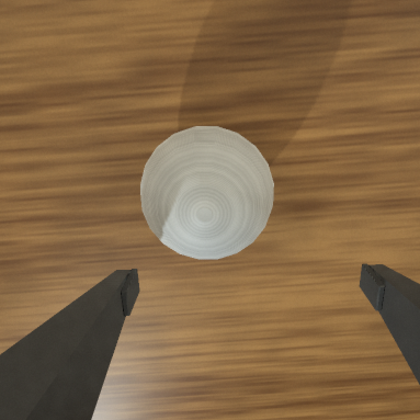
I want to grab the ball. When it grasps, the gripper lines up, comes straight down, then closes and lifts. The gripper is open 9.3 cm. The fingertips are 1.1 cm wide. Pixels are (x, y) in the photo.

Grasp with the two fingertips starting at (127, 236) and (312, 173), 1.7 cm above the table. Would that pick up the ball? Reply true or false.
true
